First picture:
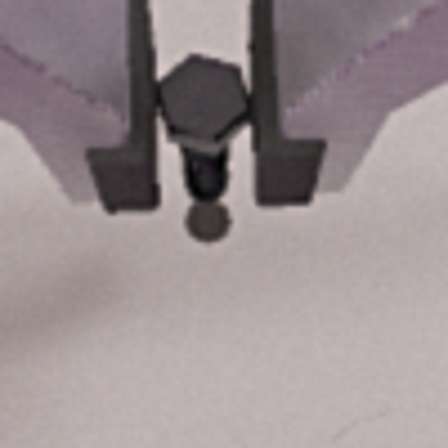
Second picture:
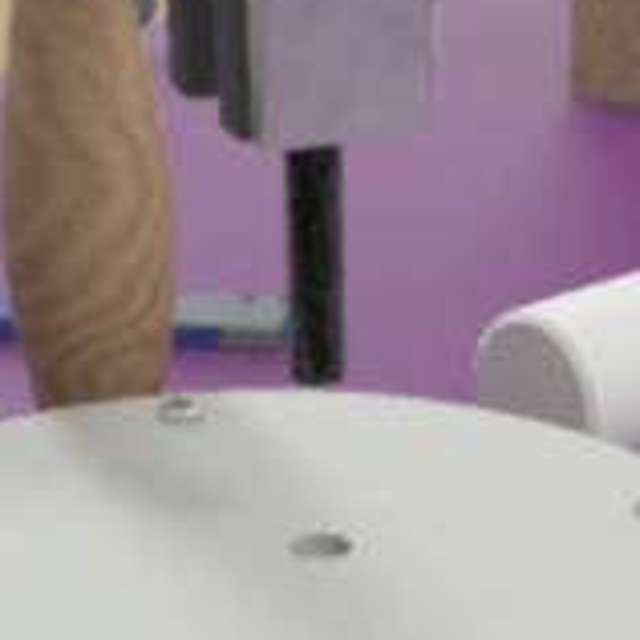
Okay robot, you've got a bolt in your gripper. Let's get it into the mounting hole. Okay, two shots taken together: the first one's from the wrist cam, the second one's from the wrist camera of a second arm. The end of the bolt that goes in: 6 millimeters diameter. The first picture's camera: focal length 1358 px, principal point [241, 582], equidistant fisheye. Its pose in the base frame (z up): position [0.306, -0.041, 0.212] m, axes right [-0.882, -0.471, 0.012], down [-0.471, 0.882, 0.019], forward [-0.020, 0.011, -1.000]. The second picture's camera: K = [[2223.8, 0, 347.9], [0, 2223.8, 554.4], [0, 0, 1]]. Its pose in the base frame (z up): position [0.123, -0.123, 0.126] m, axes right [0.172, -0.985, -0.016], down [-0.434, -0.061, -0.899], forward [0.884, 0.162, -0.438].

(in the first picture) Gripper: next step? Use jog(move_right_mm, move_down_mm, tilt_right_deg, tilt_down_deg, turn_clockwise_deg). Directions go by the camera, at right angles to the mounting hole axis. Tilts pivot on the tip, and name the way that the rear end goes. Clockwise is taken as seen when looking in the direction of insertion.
jog(0.0, 0.1, 0, 0, 0)

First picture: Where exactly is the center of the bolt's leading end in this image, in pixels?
[206, 183]

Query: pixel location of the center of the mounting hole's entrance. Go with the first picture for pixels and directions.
[208, 220]

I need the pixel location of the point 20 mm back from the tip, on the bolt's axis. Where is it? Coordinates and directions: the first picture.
[204, 136]

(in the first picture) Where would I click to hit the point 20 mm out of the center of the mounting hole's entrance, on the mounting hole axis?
[206, 182]

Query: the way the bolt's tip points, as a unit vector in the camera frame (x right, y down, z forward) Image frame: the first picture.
[-0.02, -0.02, 1.00]

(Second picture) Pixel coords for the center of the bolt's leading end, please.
[317, 378]

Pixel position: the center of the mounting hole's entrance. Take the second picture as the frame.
[320, 546]

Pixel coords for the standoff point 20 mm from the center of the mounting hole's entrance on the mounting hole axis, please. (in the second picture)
[315, 370]

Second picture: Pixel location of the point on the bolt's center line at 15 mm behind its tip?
[314, 237]

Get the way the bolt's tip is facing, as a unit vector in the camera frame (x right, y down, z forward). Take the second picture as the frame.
[0.01, 0.90, 0.44]

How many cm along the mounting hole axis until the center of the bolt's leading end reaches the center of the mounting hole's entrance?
1.9 cm

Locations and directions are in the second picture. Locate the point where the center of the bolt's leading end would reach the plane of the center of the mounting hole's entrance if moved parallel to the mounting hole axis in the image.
[321, 546]

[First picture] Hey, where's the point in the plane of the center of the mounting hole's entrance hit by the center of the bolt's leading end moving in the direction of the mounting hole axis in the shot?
[208, 219]
